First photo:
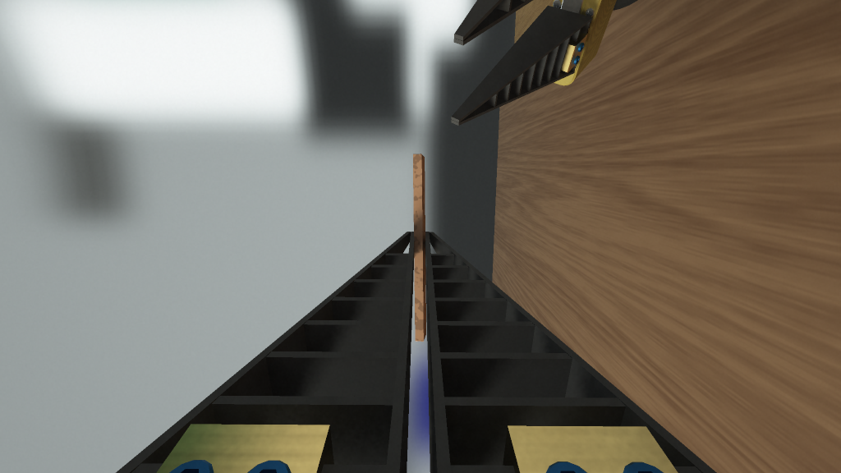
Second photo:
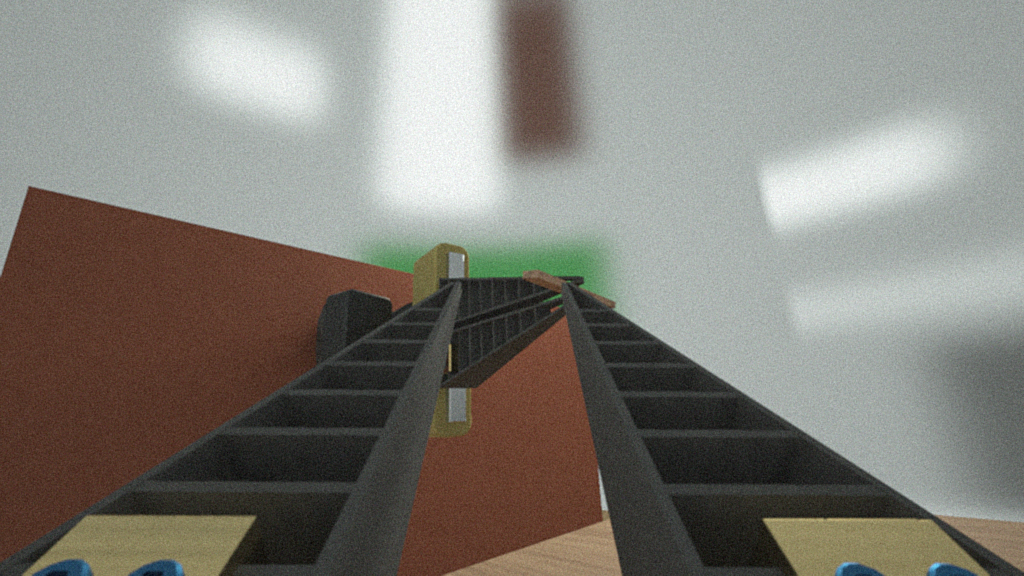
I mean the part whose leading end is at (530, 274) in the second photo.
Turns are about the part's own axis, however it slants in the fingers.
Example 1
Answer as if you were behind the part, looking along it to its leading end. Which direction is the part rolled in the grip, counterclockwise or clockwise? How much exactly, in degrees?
Counterclockwise, 9 degrees
